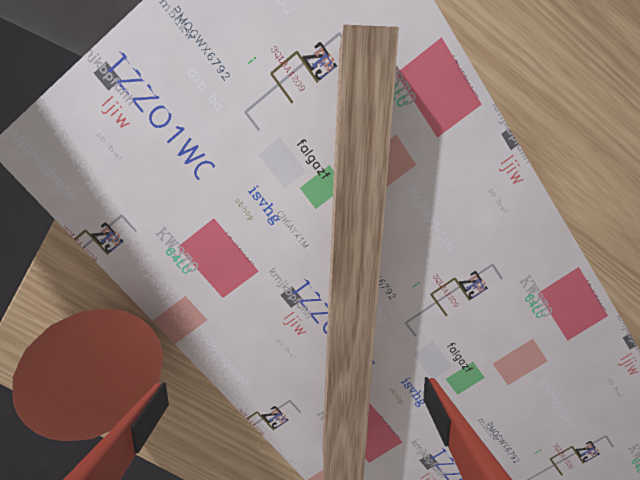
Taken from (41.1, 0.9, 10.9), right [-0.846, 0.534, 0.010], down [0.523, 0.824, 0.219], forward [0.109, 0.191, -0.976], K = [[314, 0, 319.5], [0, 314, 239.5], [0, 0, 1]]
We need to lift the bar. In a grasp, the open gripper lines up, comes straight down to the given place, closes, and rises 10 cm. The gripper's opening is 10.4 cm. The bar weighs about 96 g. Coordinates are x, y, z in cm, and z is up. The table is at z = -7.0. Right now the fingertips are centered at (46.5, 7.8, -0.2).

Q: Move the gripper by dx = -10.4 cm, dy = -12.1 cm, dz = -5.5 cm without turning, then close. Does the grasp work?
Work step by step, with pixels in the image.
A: Open fingertips: (236, 16) and (458, 13)
Their height above the table: 1.4 cm
Way in: clear.
Between the pads: nothing. They close 0.4 cm to the side of it.
Answer: No.
